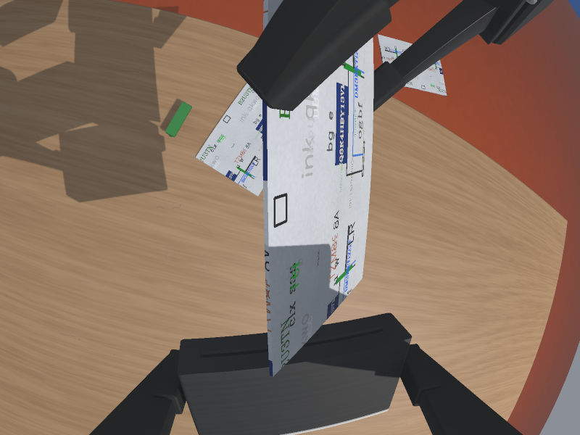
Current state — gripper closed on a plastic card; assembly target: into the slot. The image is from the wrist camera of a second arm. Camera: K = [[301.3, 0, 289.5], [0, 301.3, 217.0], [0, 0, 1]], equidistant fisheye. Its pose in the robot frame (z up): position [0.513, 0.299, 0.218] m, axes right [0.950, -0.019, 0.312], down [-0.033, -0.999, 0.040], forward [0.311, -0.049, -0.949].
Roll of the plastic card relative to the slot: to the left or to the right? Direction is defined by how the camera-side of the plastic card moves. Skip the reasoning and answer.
Right
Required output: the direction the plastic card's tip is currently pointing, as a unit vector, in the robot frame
[0.05, -0.97, -0.23]
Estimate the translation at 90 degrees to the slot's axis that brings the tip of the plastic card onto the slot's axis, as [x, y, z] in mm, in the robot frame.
[-8.3, -0.5, 0.1]
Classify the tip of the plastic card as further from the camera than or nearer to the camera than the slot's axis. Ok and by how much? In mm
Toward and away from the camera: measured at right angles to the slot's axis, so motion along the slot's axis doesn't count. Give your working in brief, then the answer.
Tip at [327, 317], slot at [298, 344]
Gap along the axis ≈ 7.7 mm
Pushed straight in, it lands at [325, 338]
Its miss has a component of 7.8 px further from the camera
Scale that way ≈ 2.2 px/mm
Offset = 7.8 / 2.2 = 3.5 mm
=> 3.5 mm further
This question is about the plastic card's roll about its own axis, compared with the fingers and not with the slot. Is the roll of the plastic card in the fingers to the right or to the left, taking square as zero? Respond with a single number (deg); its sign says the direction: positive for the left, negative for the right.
9
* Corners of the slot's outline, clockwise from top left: [205, 352], [379, 327], [381, 330], [205, 355]
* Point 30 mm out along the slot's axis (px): [301, 248]
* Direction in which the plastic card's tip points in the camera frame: [0.00, 0.96, 0.29]
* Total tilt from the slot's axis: 1°
